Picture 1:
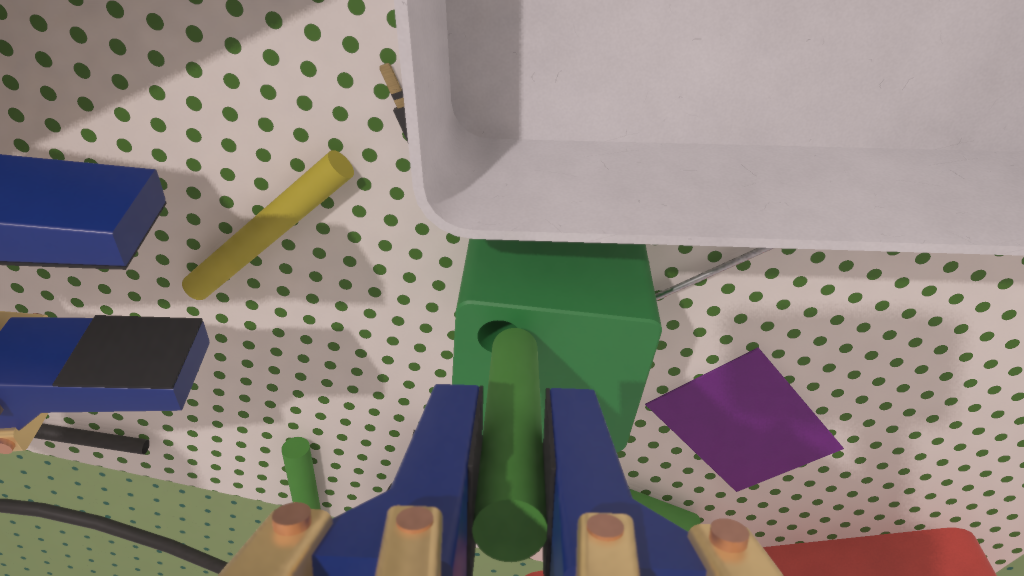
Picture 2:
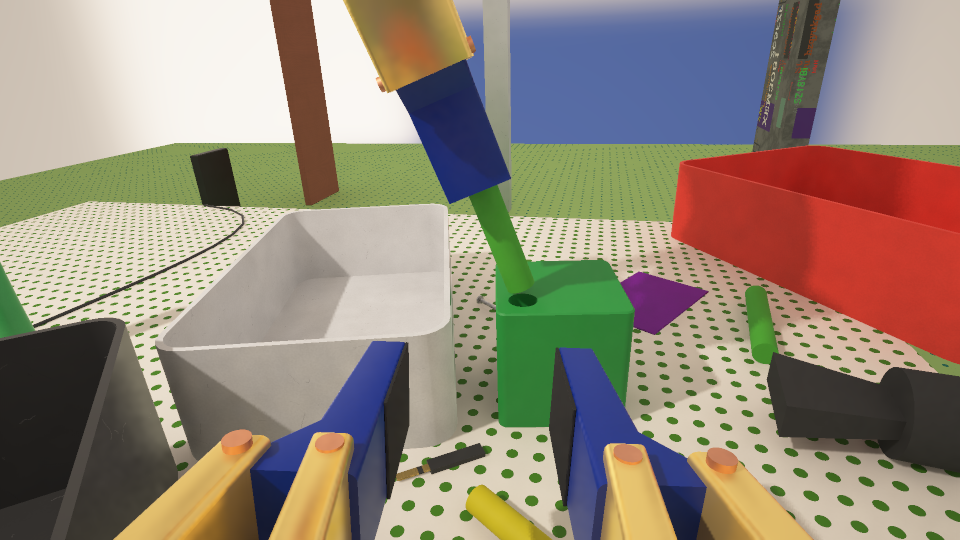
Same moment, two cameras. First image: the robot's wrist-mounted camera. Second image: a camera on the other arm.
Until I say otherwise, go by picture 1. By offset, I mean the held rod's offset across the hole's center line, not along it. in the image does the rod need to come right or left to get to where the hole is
left

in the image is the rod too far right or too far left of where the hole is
too far right

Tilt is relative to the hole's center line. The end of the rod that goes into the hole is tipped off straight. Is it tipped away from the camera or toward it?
away

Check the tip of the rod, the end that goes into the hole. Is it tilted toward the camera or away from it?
Away from it

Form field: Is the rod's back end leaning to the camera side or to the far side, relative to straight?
The back end leans 20° to the camera side.
